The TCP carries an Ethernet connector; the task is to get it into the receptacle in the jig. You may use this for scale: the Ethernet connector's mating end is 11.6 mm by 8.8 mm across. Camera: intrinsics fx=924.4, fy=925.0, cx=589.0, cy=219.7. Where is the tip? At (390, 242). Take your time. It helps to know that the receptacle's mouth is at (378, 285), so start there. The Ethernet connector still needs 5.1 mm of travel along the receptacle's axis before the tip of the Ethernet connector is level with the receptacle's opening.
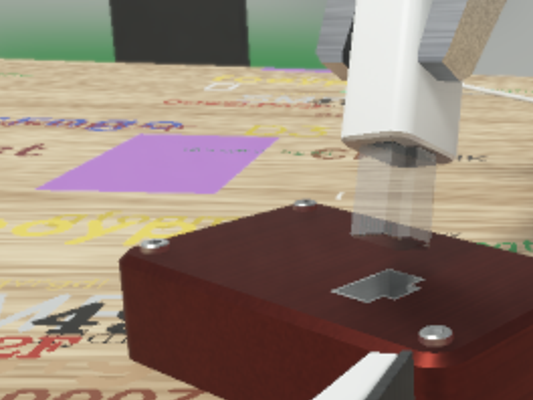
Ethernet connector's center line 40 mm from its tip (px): (413, 11)
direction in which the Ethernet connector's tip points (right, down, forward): [-0.05, 0.97, -0.23]
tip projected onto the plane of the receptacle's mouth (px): (391, 273)
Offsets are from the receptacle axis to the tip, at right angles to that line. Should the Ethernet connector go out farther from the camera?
No
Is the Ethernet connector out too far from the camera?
Yes
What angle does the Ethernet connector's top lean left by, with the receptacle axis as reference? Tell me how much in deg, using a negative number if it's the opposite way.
-6.4
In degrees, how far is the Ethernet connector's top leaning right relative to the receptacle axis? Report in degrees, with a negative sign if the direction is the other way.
6.4
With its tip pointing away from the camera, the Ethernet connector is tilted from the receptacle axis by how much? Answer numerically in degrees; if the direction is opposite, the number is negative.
-29.1
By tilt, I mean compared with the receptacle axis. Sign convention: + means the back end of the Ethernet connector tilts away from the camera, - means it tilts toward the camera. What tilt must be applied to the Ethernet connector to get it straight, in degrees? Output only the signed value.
-29.1
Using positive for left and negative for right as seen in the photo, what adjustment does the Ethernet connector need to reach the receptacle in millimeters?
+2.0 mm
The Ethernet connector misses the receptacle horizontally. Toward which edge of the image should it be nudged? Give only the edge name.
left
